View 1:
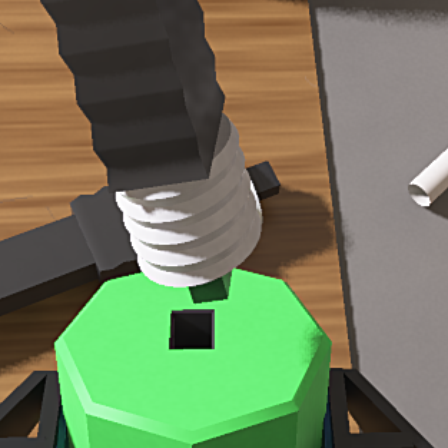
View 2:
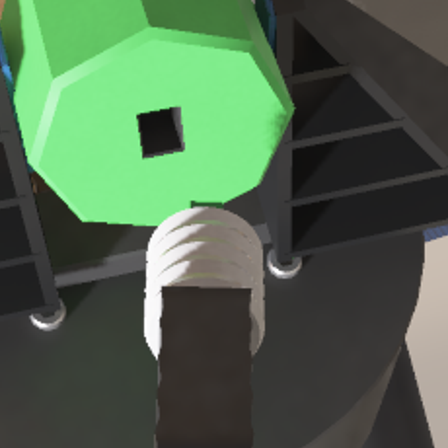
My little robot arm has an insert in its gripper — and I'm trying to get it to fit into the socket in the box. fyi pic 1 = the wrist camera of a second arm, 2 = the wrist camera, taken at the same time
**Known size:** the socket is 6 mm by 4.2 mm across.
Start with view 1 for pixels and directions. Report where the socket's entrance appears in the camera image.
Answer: (192, 329)
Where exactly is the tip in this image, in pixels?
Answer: (214, 285)
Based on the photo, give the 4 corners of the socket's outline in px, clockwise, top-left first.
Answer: (173, 311), (212, 310), (211, 347), (171, 347)
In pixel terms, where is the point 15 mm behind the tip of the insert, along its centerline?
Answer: (174, 153)
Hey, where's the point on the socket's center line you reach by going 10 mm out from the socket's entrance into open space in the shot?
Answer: (190, 252)
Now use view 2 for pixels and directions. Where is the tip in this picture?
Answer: (205, 218)
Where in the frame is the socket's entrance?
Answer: (161, 132)
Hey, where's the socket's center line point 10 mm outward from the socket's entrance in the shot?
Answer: (181, 199)
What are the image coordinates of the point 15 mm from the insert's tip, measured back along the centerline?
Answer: (204, 327)
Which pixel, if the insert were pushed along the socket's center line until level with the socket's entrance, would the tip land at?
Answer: (186, 158)
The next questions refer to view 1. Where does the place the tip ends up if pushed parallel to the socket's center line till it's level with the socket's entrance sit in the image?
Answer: (214, 356)
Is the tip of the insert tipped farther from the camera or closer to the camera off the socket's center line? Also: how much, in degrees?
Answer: 2° closer
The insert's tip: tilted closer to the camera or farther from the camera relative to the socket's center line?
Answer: Closer
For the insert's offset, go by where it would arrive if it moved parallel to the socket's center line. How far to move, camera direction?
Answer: 4.4 mm away from the camera.
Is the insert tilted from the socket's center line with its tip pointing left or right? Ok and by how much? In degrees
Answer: 13° right
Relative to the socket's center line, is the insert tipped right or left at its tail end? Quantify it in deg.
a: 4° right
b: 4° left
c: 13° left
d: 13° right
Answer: c
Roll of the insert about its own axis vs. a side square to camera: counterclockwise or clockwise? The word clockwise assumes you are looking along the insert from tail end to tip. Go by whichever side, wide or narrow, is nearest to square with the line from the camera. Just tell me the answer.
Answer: Clockwise
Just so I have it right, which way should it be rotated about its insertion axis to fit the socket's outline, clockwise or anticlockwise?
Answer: Anticlockwise
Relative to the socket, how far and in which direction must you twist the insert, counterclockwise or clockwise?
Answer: Twist it 6° counterclockwise.
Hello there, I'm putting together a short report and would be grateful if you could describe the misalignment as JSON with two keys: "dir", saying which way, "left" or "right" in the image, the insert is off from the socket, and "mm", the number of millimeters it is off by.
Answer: {"dir": "right", "mm": 2.3}
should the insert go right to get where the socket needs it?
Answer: no
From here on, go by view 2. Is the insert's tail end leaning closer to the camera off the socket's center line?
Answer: Yes
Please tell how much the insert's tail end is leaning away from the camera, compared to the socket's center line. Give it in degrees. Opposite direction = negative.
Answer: -4
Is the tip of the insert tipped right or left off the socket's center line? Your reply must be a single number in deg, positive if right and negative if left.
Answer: 13
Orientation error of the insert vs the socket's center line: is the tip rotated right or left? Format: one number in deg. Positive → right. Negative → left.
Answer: 13
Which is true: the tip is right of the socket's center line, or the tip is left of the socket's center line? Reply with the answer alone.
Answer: Right
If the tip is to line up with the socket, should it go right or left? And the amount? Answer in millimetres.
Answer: 1.8 mm left
